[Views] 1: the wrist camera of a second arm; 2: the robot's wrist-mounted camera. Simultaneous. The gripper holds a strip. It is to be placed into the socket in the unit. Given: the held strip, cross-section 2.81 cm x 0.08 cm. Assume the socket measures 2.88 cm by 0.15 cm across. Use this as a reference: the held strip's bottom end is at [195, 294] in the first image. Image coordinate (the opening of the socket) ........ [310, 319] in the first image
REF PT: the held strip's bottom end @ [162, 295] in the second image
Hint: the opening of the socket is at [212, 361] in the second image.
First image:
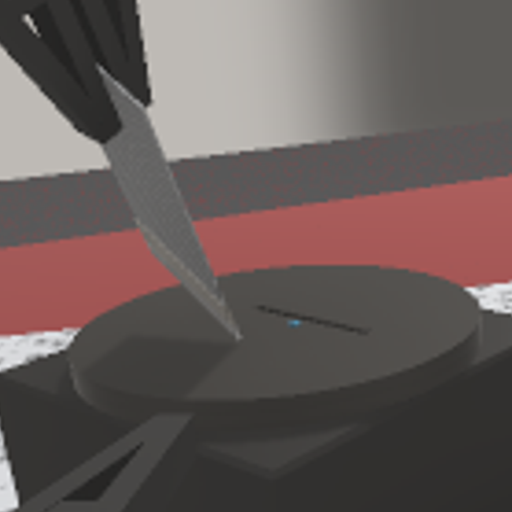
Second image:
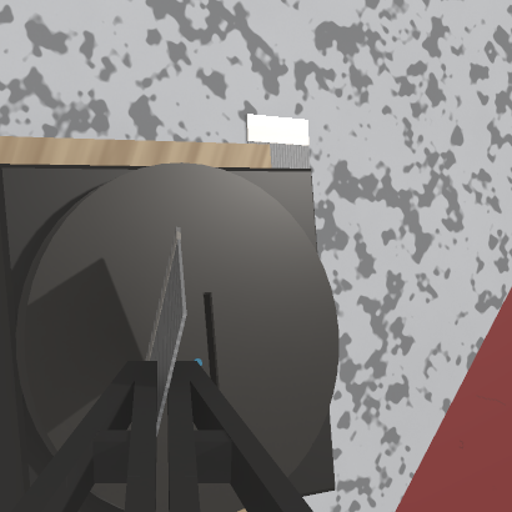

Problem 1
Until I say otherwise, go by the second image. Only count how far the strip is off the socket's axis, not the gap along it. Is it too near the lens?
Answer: Yes
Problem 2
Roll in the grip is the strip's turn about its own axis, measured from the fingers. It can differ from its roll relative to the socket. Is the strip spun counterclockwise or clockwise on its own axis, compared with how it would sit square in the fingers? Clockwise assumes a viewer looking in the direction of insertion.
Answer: Clockwise
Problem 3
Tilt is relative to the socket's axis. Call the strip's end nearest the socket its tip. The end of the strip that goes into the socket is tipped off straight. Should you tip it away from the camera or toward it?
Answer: toward
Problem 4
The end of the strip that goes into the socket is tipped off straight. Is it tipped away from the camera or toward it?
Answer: away
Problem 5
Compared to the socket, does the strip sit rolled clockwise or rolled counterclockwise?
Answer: Clockwise
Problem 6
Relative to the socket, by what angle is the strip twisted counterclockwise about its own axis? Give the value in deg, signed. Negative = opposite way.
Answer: -12
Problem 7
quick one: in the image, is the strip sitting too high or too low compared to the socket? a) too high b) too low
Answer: a
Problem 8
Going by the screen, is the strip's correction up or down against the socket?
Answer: The correction is down on the screen.
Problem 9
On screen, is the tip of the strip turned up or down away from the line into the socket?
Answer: up
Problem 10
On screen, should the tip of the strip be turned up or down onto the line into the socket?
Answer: down
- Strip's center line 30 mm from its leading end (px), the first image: [142, 177]
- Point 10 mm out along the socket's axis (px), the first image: [303, 267]
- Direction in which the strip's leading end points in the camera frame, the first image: [0.05, 0.52, 0.85]
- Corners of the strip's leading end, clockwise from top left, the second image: [175, 228], [179, 229], [149, 359], [145, 358]
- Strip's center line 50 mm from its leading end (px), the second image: [162, 397]
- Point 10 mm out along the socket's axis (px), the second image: [238, 361]
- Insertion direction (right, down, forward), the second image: [-0.46, 0.01, 0.89]
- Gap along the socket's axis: 6.6 mm
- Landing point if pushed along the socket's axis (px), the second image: [147, 298]
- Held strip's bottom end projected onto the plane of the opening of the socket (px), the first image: [200, 328]
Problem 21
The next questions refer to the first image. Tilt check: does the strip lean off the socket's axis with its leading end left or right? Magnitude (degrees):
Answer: Right, 8 degrees
